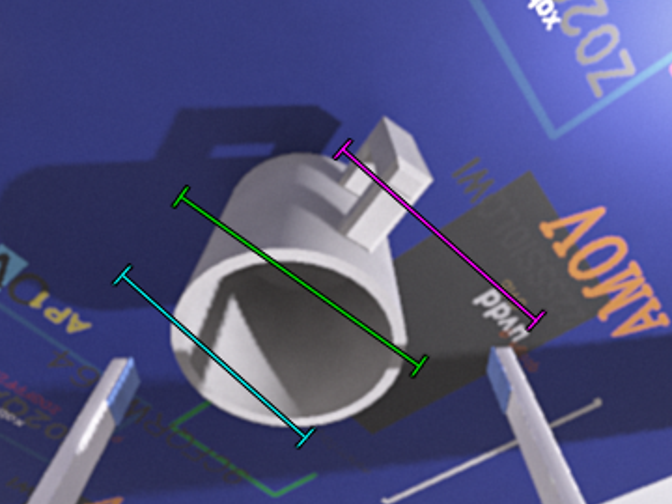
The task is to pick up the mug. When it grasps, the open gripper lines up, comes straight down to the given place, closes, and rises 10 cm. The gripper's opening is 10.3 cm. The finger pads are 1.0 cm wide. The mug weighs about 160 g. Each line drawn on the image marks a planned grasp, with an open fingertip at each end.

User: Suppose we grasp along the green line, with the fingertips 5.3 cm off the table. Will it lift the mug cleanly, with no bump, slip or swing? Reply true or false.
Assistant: true
